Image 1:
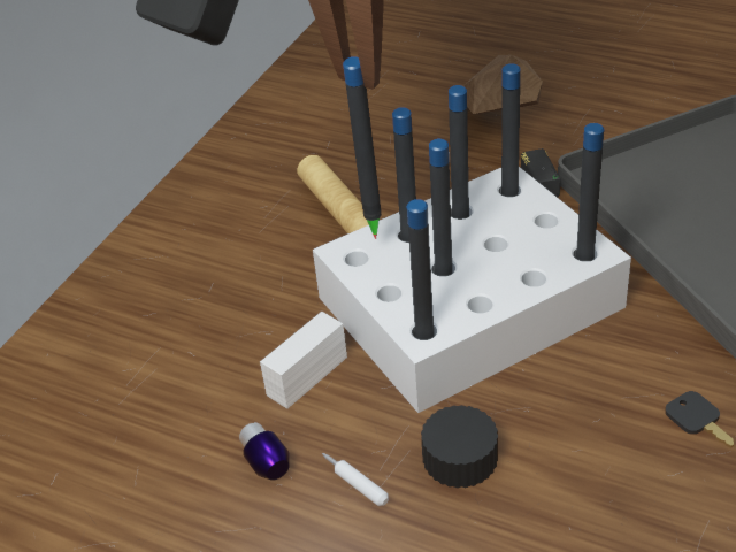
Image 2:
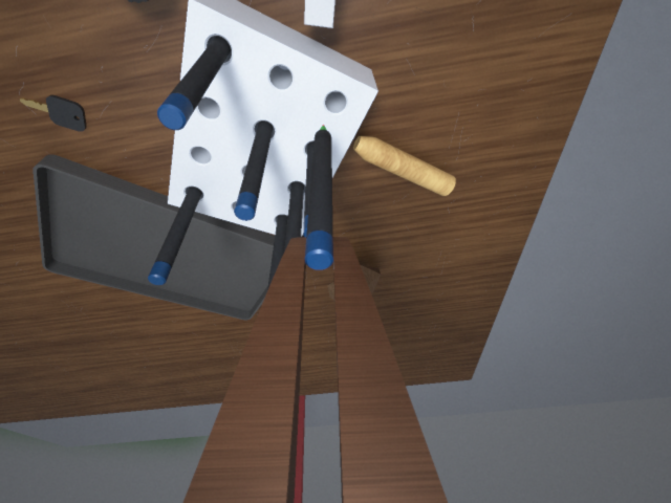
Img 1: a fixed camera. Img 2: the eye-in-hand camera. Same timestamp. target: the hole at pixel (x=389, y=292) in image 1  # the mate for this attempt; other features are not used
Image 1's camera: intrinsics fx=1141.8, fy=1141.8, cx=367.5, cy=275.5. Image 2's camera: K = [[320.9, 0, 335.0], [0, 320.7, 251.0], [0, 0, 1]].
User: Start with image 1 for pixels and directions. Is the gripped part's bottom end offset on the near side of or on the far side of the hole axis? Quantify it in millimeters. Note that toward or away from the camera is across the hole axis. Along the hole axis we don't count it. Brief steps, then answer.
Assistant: Image 1: leading end at (375, 238), hole at (389, 292)
Image 2: leading end at (323, 125), hole at (281, 78)
Let g be the gap along the axis, d the offset away from image 1's camera, and s the offset to the right in image 1
s ≈ -5.4 mm
In image 1 it looks 33.7 mm out along the axis: 0.73 g + 0.68 d = 33.7
In image 2 it looks 33.8 mm across the axis (right is positive): 0.84 d - 0.54 s = 33.8
Solving: g = 11.9 mm, d = 36.8 mm
Final answer: 36.8 mm to the far side
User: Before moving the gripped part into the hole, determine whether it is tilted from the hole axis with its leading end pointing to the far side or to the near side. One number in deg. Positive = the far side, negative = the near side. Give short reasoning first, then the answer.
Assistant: If it were straight, the gripped part would be seen about 50° from end-on
It's seen about 46° from end-on
Its back end leans 50 - 46 = 4° to the near side, so its leading end points to the far side
Final answer: 4
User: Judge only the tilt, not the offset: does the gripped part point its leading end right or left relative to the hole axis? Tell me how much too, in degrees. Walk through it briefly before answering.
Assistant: Leading end at (375, 238)
50 mm back along its center line: (367, 177)
If it were straight, that would be at (369, 173)
The difference has a component of 2.2 px left
At about 1.71 px/mm, that's 2.2 / 1.71 = 1.3 mm
Its back end leans asin(1.3 / 50) = 1° that way, so its leading end points right
Final answer: 1 degree right
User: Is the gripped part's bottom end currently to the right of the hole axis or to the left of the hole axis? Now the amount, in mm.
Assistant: 5.4 mm left
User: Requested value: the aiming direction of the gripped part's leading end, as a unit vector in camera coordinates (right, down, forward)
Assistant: [0.10, 0.69, 0.71]
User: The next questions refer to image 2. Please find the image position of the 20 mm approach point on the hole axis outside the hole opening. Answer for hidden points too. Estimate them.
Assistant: (278, 90)
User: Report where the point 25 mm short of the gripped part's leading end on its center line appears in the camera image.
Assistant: (322, 140)
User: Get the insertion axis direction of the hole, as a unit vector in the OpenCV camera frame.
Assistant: [-0.03, -0.73, 0.68]
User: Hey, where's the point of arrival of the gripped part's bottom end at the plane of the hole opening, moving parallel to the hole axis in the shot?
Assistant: (323, 117)
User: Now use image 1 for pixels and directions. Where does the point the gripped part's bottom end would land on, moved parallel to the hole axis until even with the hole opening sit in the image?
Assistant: (376, 253)
